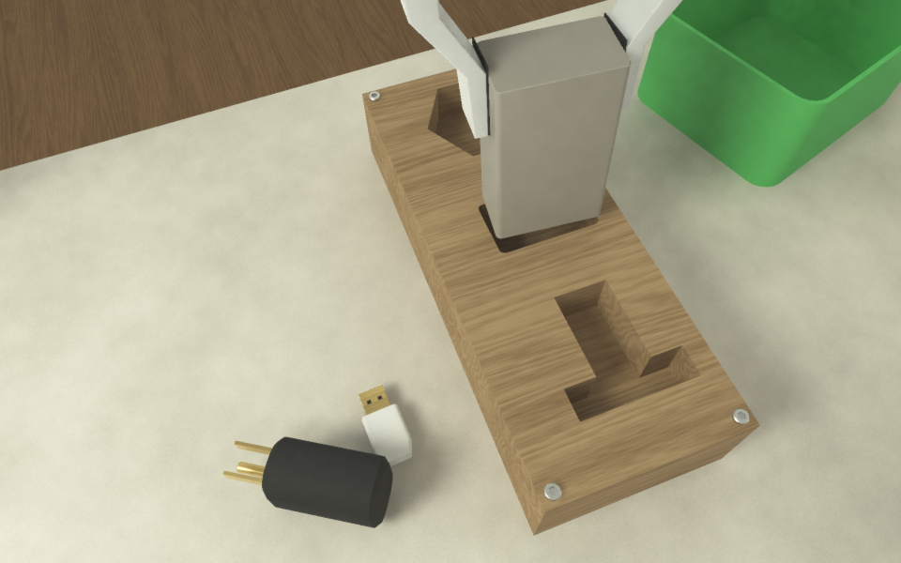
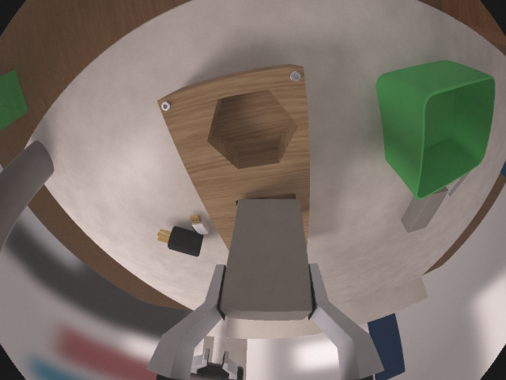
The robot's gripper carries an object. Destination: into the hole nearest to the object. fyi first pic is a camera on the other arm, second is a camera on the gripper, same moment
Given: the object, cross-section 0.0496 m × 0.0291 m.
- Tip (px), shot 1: x=540, y=204
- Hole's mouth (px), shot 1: x=538, y=214
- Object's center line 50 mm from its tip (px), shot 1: x=546, y=126
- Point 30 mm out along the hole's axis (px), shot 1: x=545, y=171
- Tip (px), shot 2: x=268, y=211
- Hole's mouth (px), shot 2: x=267, y=209
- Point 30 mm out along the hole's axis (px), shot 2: x=268, y=237
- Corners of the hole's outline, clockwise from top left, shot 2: x=235, y=200, x=295, y=192, x=296, y=216, x=243, y=222
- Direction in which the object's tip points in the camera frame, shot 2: [0.07, -0.64, 0.76]
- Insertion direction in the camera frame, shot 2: [0.02, -0.65, 0.76]
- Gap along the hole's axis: 4.8 mm
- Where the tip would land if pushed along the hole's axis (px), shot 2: x=268, y=207
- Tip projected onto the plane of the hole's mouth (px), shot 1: x=539, y=210

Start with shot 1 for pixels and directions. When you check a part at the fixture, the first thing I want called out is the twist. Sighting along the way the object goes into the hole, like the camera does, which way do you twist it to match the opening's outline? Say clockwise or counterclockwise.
counterclockwise

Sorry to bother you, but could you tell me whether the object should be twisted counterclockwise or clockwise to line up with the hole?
Counterclockwise

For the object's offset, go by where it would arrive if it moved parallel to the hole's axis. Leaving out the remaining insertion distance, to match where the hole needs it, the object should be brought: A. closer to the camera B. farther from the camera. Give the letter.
A

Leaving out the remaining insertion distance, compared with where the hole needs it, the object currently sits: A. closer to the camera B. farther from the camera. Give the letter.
B

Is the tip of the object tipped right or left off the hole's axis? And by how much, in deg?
Right, 3°

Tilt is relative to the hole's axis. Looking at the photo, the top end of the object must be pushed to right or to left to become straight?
right
